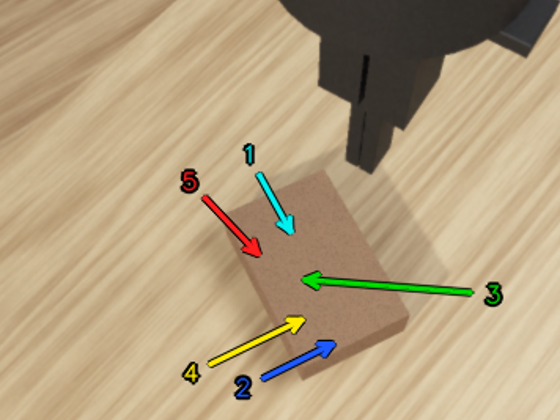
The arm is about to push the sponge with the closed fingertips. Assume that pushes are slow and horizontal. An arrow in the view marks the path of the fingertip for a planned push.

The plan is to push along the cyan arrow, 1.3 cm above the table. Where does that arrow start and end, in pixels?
From [259, 174] to [290, 231]

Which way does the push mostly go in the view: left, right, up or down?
down

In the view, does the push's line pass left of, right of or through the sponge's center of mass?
Through it

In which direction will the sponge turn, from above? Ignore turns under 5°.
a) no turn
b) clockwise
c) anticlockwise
a
